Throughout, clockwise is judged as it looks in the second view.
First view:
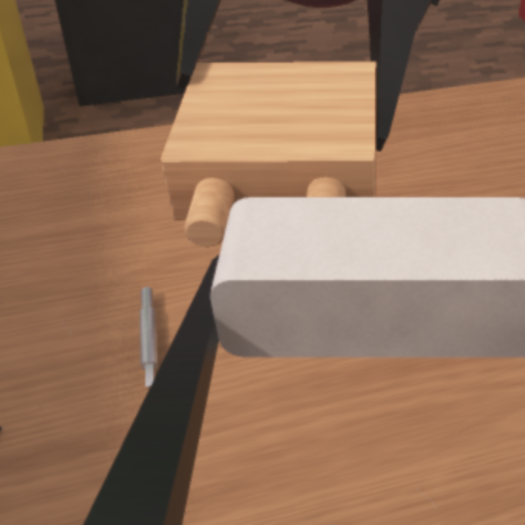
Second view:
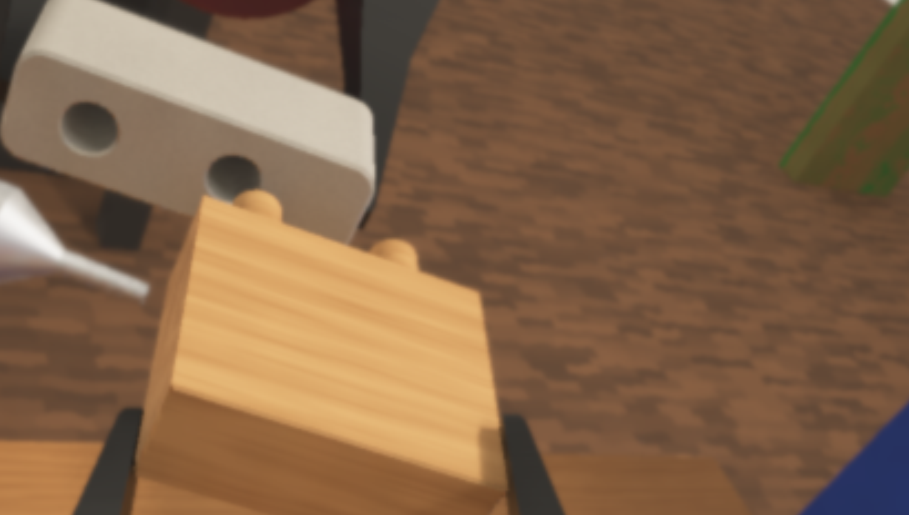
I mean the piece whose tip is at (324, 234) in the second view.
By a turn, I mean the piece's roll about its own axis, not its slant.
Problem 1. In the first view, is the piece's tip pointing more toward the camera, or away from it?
Toward
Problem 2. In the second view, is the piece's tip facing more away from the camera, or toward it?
Away
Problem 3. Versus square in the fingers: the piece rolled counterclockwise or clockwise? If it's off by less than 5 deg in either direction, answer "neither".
Clockwise
